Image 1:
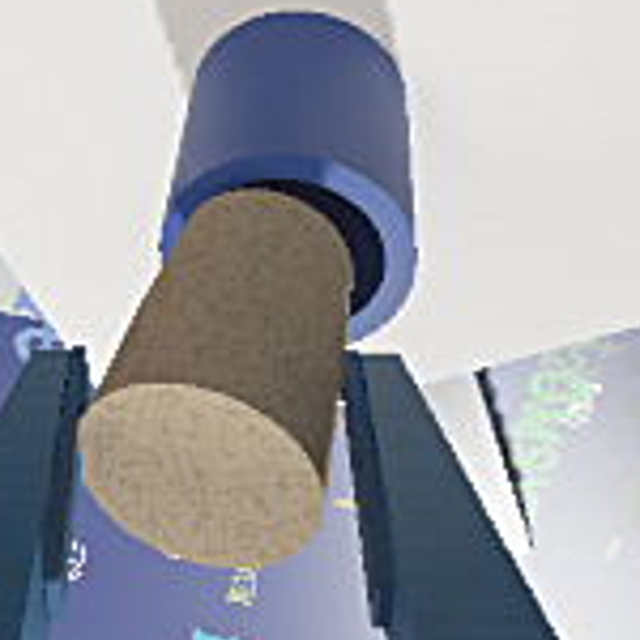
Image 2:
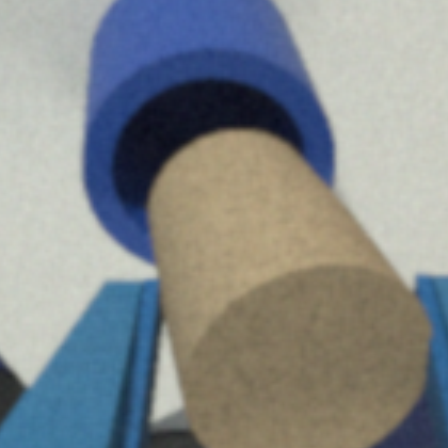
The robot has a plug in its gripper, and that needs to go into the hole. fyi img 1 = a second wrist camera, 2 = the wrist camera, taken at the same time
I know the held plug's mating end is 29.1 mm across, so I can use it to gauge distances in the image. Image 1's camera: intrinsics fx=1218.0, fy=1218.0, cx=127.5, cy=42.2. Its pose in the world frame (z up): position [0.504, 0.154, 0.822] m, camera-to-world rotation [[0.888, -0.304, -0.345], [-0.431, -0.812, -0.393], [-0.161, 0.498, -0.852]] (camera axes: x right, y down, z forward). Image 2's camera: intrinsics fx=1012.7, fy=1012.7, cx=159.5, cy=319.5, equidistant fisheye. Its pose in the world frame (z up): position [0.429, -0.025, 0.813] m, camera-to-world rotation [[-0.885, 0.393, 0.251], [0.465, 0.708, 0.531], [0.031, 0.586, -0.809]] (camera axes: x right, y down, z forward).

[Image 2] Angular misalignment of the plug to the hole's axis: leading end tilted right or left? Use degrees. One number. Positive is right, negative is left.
-8
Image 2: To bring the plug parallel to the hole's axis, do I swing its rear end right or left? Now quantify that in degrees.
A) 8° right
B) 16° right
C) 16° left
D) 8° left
D
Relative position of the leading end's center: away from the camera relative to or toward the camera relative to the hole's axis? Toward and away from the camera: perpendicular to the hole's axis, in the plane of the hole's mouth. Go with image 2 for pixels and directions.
away
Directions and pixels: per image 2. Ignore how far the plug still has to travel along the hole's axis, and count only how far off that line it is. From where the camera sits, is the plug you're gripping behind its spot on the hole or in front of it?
Behind
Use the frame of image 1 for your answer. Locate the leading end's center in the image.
(265, 259)
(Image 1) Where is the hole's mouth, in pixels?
(285, 258)
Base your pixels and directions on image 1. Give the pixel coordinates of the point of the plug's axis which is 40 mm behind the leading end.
(198, 471)
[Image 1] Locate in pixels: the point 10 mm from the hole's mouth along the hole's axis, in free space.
(282, 303)
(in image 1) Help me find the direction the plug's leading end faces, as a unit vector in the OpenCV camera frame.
[0.30, -0.49, 0.82]
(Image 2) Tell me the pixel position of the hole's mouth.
(209, 168)
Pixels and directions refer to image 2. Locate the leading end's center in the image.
(232, 208)
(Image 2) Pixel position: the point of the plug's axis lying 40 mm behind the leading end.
(308, 370)
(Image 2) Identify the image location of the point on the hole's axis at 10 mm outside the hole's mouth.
(214, 200)
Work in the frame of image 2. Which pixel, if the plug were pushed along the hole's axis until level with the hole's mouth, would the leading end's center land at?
(229, 190)
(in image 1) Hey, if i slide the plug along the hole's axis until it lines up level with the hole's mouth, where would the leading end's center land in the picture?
(267, 236)
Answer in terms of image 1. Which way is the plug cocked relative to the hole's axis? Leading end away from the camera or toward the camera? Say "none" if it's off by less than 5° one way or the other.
none
